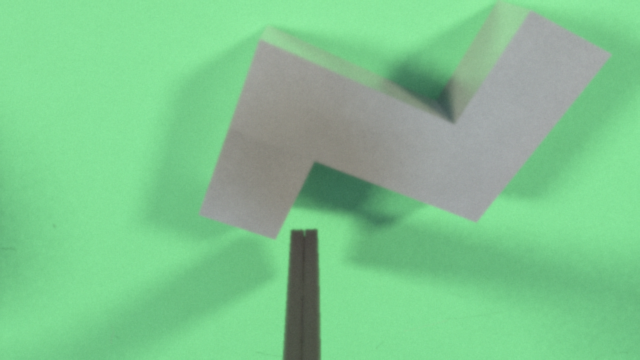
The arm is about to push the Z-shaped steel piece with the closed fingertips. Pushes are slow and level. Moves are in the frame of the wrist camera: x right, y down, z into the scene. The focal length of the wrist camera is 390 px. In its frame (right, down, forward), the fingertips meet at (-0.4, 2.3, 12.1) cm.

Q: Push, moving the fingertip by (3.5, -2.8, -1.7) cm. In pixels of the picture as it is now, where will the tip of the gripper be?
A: (436, 158)

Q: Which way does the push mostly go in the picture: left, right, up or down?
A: right

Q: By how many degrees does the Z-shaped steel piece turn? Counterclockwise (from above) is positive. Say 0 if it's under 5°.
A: 23

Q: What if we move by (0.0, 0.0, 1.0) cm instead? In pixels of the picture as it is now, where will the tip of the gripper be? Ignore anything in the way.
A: (306, 247)

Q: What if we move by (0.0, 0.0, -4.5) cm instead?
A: (297, 296)
